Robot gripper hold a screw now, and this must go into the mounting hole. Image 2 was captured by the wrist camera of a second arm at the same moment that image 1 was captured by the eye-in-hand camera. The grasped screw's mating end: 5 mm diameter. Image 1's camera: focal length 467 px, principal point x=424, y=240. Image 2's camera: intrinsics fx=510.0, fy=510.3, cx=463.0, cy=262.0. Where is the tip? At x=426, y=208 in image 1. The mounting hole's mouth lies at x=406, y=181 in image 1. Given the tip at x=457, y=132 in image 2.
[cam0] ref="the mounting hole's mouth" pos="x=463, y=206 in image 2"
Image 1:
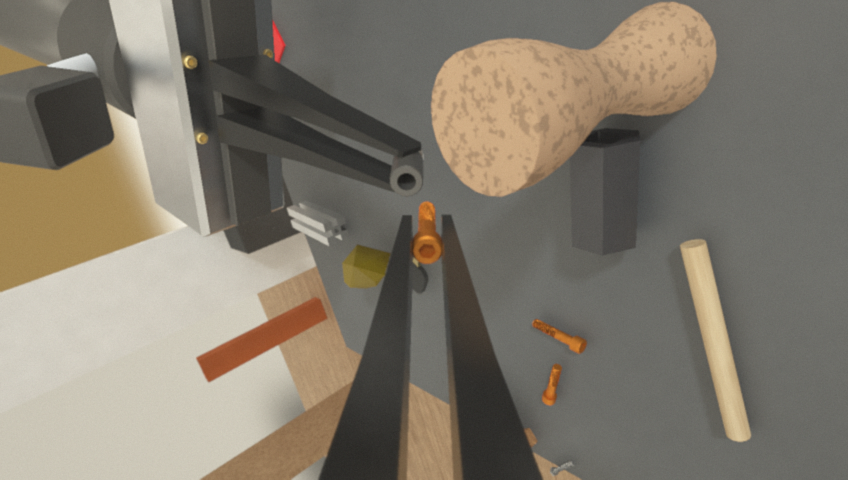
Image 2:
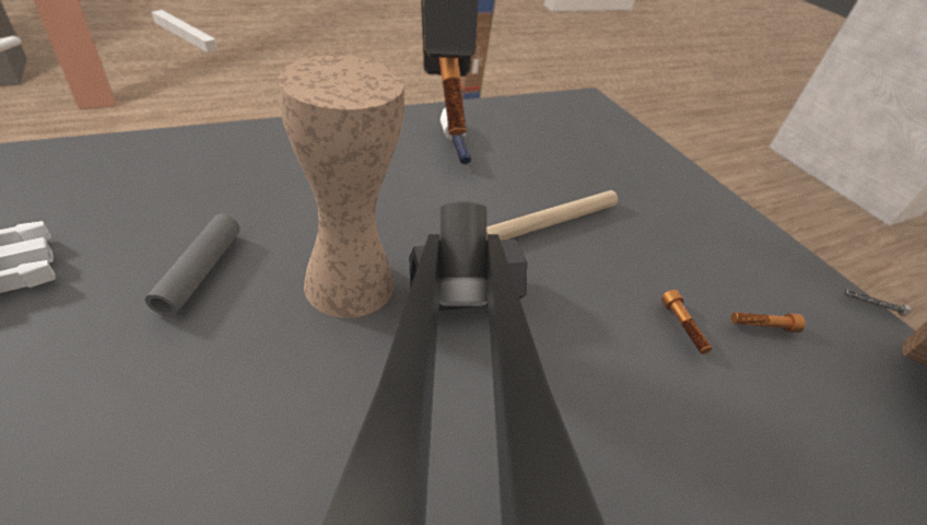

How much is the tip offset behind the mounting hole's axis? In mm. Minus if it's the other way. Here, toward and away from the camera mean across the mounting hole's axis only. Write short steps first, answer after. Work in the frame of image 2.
Image 2: tip at x=457, y=132, mounting hole at x=463, y=206
Image 1: tip at x=426, y=208, mounting hole at x=406, y=181
Let g be the gap along the axis, d the offset away from image 2's camera, and s the offset to the right in image 2
s ≈ -1.5 mm
In image 2 it looks 19.3 mm out along the axis: 0.98 g - 0.21 d = 19.3
In image 1 it looks 6.9 mm across the axis (right is positive): 1.0 d = 6.9
Solving: g = 21.2 mm, d = 6.9 mm
So: 6.9
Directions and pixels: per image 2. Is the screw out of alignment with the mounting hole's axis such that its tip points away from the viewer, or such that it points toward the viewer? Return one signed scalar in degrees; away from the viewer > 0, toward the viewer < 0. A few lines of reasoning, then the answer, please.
Tip at x=457, y=132
20 mm back along its center line: x=448, y=60
If it were straight, that would be at x=457, y=60
The difference has a component of 0.5 px toward the viewer
At about 1.89 px/mm, that's 0.5 / 1.89 = 0.3 mm
Its rear end leans asin(0.3 / 20) = 1° that way, so its tip points away from the viewer
So: 1
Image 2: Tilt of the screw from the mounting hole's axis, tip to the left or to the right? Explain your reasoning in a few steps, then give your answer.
Tip at x=457, y=132
20 mm back along its center line: x=448, y=60
If it were straight, that would be at x=457, y=60
The difference has a component of 8.8 px to the left
At about 3.76 px/mm, that's 8.8 / 3.76 = 2.3 mm
Its rear end leans asin(2.3 / 20) = 7° that way, so its tip points to the right
So: Right
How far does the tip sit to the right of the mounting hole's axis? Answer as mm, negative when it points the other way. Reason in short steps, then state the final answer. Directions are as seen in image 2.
Tip at x=457, y=132, mounting hole at x=463, y=206
Gap along the axis ≈ 21.3 mm
Pushed straight in, it lands at x=457, y=212
Its miss has a component of 6.1 px to the left
Scale that way ≈ 3.98 px/mm
Offset = 6.1 / 3.98 = 1.5 mm
So: -1.5
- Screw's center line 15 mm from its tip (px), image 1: x=427, y=228
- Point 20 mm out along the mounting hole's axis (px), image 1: x=404, y=209
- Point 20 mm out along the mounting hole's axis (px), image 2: x=463, y=127
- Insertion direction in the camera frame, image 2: [0.00, 0.99, -0.11]
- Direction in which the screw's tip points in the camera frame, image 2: [0.12, 0.99, -0.09]
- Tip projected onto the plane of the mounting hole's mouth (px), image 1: x=426, y=179
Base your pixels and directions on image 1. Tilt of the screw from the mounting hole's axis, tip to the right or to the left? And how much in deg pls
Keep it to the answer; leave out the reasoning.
0°
